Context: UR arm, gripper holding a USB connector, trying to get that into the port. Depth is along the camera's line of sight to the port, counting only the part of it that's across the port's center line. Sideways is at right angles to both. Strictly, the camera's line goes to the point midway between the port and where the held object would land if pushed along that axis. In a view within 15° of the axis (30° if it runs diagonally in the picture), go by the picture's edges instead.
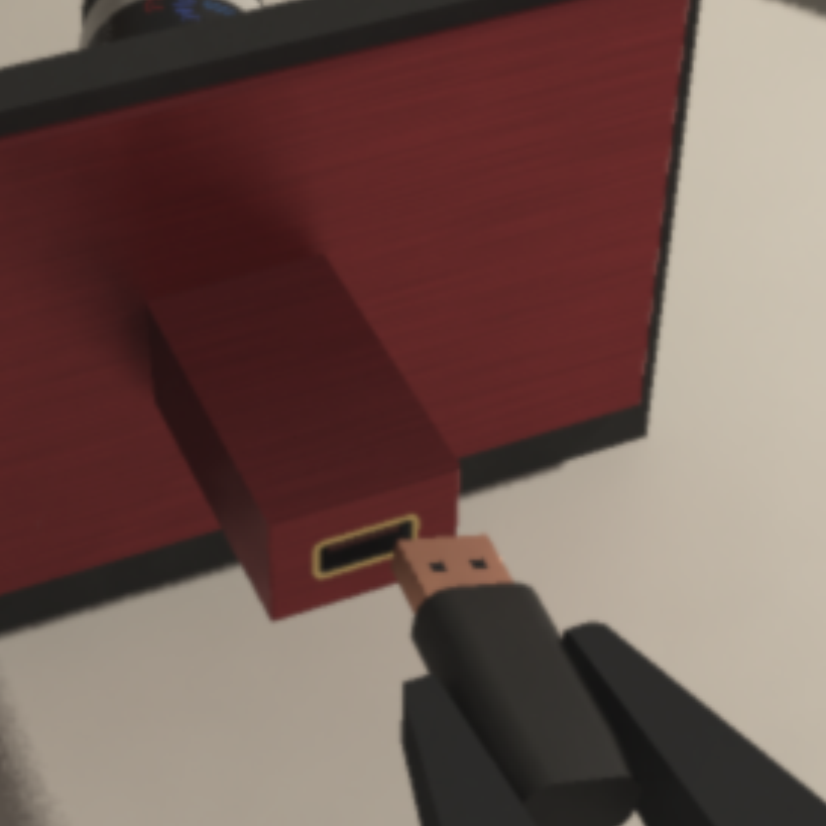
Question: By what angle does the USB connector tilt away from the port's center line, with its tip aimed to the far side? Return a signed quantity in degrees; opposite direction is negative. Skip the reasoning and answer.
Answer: +6
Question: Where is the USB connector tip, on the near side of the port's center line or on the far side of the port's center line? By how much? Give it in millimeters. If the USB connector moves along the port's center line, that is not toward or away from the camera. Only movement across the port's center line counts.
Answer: Near side, 3 mm
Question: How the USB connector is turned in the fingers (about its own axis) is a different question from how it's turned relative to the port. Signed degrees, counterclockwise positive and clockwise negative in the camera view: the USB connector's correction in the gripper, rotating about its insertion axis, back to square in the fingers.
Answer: 13°
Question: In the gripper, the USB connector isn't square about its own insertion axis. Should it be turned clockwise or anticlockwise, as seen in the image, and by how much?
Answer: anticlockwise, 13°
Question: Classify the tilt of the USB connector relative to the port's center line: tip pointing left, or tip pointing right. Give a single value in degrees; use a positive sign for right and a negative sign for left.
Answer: +2
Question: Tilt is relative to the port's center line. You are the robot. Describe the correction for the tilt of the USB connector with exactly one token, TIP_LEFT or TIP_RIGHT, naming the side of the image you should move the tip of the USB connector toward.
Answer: TIP_LEFT
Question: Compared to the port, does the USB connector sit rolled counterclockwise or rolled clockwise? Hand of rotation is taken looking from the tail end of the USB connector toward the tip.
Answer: Clockwise
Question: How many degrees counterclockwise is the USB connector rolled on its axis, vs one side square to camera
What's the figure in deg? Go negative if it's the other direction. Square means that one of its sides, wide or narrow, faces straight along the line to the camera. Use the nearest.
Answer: -33
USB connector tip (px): (438, 550)
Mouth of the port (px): (366, 546)
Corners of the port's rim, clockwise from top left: (319, 546), (412, 518), (411, 546), (319, 574)
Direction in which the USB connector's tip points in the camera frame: [-0.32, -0.63, 0.71]
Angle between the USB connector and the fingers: 6 degrees
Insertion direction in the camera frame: [-0.39, -0.67, 0.63]
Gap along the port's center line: 8 mm
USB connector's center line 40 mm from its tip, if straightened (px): (586, 791)
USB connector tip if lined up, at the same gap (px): (393, 592)
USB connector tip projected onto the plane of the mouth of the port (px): (410, 504)
